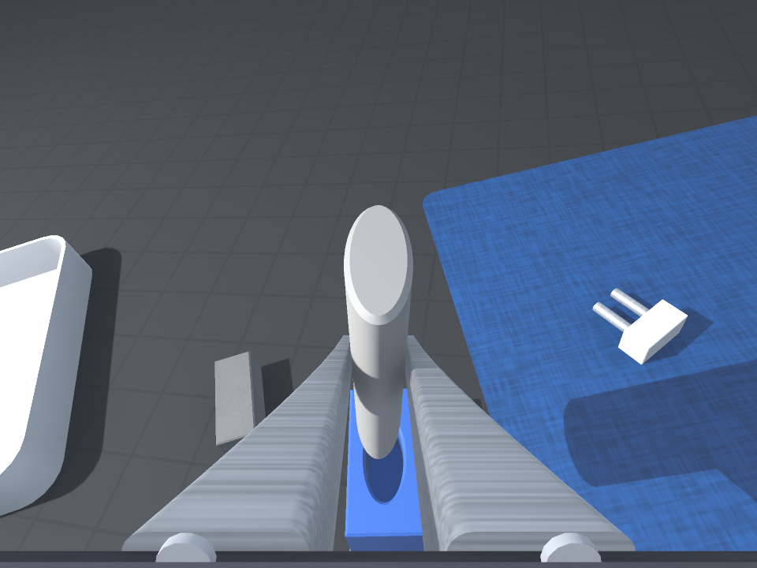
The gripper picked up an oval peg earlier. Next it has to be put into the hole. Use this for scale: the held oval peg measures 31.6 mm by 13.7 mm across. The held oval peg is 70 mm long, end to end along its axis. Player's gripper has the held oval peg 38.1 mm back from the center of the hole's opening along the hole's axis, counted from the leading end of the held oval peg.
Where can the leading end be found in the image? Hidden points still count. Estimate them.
(378, 409)
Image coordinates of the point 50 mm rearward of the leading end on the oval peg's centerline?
(378, 313)
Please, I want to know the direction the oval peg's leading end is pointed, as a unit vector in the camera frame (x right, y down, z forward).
[0.00, 0.63, 0.78]
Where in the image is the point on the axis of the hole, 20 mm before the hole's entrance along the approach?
(381, 433)
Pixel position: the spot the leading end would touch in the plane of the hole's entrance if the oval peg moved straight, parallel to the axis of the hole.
(384, 455)
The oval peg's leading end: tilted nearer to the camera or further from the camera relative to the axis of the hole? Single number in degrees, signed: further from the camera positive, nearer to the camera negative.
+1
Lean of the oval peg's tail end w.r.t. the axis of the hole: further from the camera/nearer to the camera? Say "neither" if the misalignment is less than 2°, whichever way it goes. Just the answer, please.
neither
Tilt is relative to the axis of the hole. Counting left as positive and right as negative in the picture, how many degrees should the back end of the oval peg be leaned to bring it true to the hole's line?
3°
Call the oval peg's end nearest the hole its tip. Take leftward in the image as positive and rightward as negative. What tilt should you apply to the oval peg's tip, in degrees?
-3°
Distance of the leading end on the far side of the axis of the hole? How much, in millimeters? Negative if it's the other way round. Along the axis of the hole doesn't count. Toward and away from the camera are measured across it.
0
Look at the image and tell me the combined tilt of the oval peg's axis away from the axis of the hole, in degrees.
3°
